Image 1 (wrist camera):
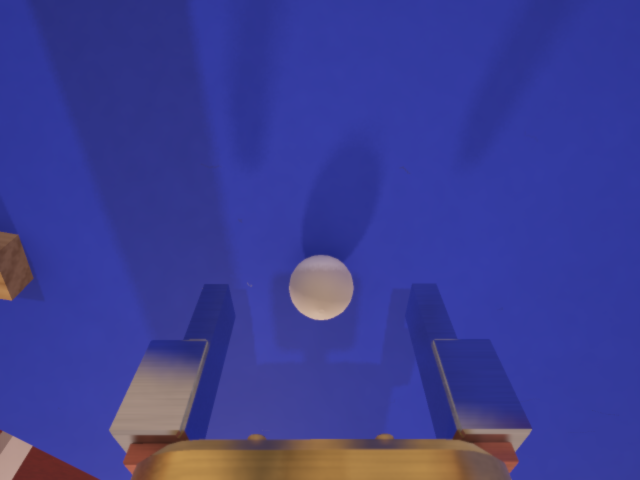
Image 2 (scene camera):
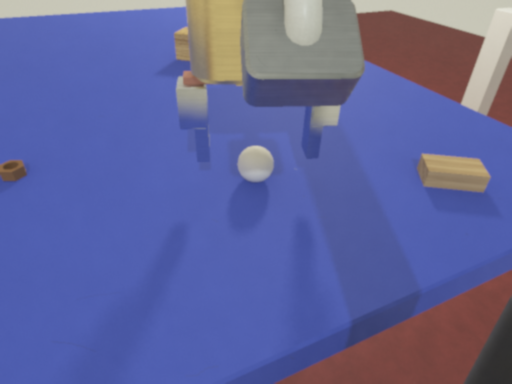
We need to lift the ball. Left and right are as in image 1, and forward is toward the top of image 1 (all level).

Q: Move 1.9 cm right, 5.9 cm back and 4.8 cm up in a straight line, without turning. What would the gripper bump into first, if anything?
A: Nothing
